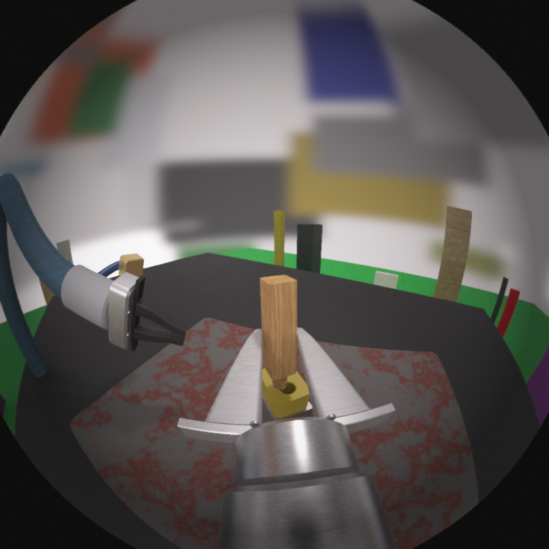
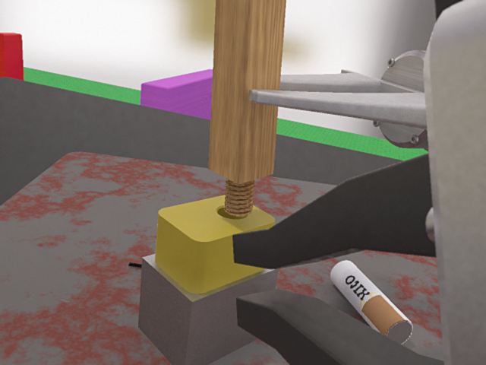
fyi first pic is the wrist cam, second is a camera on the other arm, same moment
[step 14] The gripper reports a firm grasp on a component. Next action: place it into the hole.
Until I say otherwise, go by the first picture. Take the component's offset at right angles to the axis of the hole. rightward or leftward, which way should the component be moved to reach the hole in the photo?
rightward
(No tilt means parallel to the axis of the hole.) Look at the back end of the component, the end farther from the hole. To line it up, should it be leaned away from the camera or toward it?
Toward it
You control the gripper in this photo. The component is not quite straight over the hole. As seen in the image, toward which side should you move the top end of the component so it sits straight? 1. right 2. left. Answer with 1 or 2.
1
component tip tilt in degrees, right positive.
2
